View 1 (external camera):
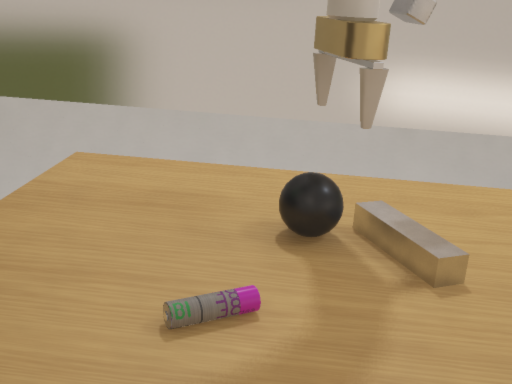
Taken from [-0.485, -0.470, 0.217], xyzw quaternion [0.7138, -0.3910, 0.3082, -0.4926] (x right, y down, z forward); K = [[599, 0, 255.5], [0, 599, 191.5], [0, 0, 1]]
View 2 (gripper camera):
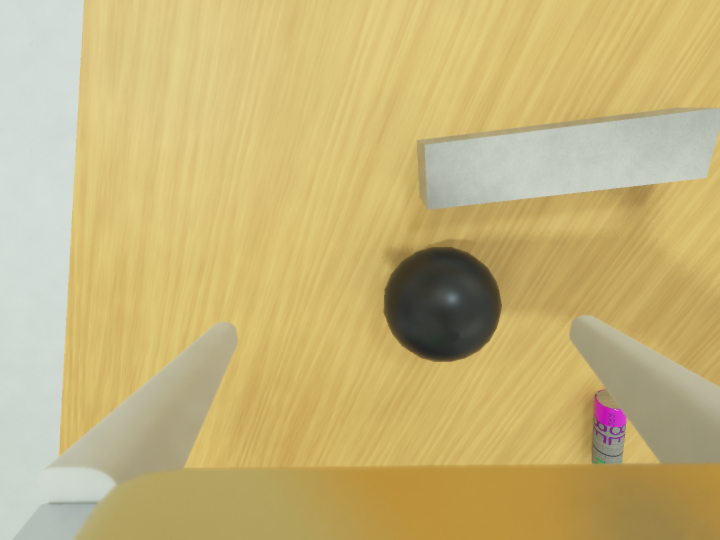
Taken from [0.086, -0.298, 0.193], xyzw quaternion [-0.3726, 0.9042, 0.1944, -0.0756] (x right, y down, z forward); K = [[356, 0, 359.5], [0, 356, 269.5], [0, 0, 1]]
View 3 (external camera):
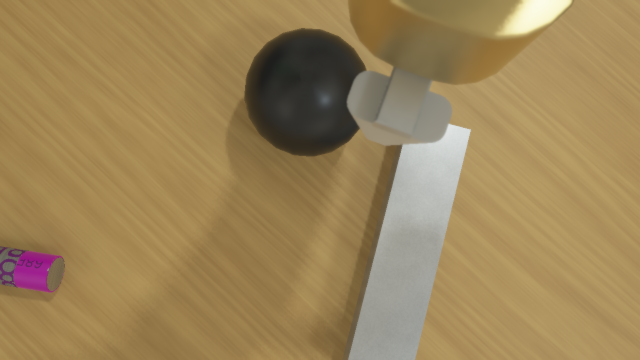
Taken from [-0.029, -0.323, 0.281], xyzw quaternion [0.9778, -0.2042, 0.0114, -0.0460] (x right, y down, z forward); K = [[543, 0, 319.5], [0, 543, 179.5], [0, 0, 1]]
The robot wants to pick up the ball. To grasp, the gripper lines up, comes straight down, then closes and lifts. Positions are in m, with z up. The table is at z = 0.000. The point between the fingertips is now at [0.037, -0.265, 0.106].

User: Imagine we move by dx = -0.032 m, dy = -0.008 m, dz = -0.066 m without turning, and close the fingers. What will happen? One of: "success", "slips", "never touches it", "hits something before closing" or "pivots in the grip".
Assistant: slips

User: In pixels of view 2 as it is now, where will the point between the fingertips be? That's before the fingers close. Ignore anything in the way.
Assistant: [446, 282]
